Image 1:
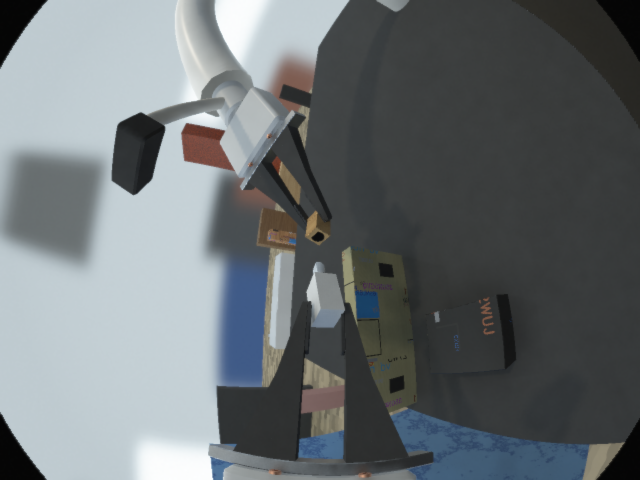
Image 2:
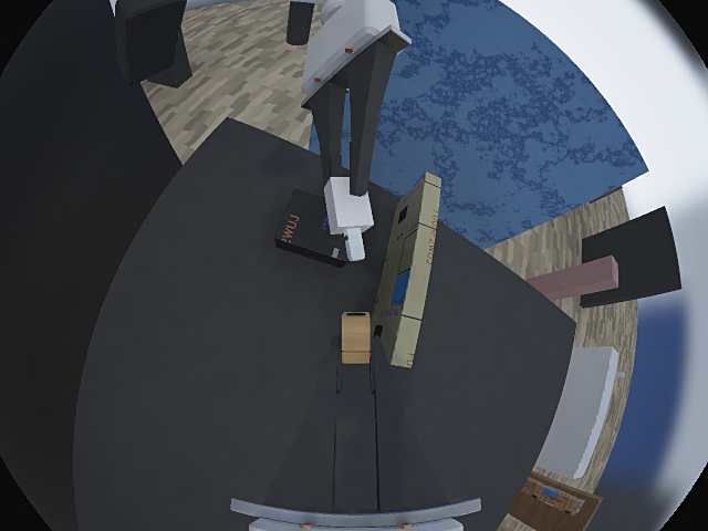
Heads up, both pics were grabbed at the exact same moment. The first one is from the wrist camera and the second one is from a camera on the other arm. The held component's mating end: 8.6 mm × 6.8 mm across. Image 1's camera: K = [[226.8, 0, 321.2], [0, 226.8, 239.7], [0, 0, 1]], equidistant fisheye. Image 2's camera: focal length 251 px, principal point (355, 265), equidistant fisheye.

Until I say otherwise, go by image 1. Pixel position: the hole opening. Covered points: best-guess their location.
(317, 236)

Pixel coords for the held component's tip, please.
(317, 265)

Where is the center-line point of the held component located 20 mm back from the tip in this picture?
(321, 288)

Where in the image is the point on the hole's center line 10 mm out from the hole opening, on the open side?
(317, 246)

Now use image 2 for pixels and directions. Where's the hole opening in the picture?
(355, 314)

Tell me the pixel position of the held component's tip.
(356, 259)

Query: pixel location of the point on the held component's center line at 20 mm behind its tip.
(350, 221)

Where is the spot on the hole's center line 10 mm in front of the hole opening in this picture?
(355, 294)

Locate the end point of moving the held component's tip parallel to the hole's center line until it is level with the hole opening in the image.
(356, 313)

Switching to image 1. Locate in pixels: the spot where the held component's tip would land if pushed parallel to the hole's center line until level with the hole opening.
(319, 238)

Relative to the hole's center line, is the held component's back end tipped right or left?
Right

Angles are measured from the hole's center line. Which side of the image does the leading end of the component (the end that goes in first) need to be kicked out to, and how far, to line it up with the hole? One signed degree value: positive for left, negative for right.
-10°

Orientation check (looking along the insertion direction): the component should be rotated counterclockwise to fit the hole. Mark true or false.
False

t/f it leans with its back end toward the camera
true

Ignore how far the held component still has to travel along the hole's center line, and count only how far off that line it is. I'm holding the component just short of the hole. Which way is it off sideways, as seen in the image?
Right.

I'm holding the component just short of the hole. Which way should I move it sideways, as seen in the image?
Left.

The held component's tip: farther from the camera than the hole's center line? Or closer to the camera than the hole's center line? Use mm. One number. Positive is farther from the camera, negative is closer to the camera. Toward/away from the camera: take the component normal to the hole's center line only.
2

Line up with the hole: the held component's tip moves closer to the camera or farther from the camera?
Closer

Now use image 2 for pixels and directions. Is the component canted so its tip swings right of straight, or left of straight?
Right

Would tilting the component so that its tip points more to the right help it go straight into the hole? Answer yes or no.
no
